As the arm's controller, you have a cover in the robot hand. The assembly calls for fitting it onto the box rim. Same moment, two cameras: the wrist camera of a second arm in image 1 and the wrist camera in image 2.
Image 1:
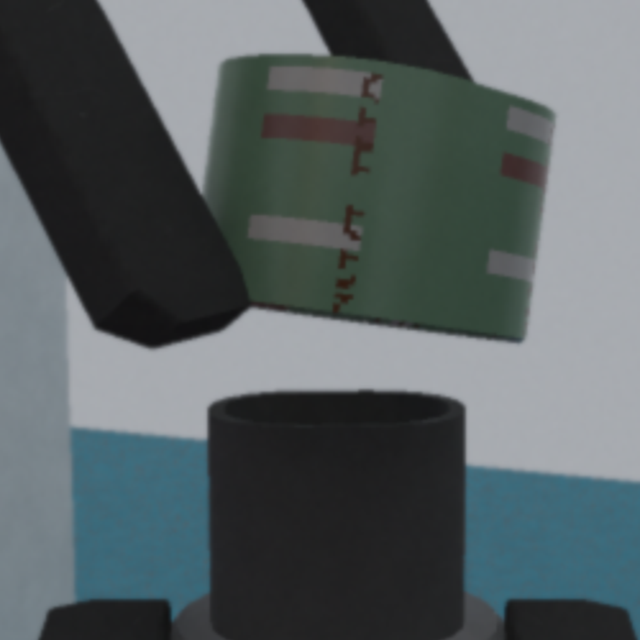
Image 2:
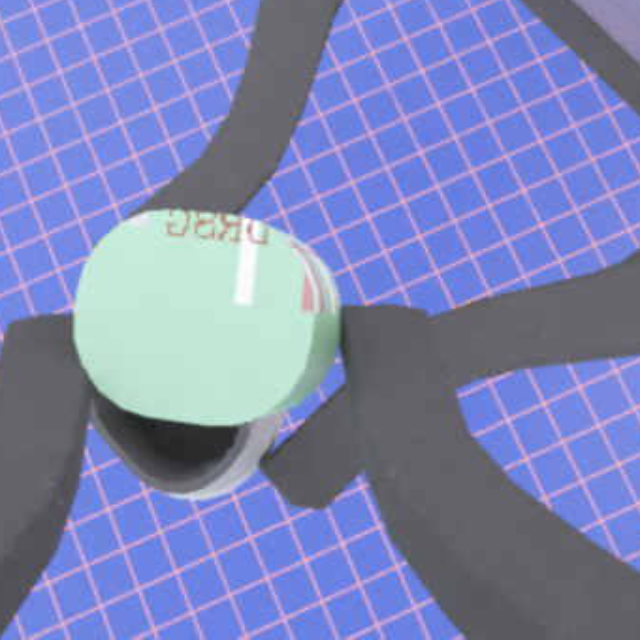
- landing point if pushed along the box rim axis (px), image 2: (238, 317)
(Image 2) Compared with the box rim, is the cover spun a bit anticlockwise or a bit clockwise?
anticlockwise
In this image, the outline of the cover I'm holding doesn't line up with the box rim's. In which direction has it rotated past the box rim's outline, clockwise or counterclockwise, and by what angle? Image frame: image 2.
Counterclockwise, 40°.
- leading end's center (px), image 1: (358, 322)
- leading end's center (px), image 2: (233, 317)
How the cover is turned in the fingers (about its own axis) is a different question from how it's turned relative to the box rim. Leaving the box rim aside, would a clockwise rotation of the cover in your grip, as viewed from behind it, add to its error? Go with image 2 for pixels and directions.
Yes
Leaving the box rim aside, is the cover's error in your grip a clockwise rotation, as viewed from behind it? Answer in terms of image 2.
Yes
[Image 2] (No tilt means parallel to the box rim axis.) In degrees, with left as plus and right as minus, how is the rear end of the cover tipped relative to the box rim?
+11°
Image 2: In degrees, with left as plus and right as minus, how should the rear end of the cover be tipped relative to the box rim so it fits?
-11°
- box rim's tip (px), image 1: (336, 407)
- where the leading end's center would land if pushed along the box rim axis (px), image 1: (359, 439)
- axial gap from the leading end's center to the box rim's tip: 6.9 mm
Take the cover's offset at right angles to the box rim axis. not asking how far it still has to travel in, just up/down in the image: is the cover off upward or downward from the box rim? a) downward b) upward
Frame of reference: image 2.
b
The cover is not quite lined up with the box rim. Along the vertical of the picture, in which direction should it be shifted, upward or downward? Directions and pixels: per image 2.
Downward
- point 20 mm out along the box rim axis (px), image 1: (335, 96)
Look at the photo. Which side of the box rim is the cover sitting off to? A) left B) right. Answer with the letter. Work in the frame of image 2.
B
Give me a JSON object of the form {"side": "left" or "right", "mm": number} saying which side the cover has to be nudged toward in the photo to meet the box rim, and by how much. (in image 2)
{"side": "left", "mm": 7.0}
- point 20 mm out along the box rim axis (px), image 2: (132, 423)
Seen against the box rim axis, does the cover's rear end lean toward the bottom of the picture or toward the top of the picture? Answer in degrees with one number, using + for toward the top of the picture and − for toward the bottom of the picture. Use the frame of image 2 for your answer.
1
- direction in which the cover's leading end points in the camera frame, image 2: [0.26, 0.21, 0.94]
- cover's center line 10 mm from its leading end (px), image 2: (202, 315)
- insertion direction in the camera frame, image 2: [0.08, 0.20, 0.98]
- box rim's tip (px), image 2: (165, 404)
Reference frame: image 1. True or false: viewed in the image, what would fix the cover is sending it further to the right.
False
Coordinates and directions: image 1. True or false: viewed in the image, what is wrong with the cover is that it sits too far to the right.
True
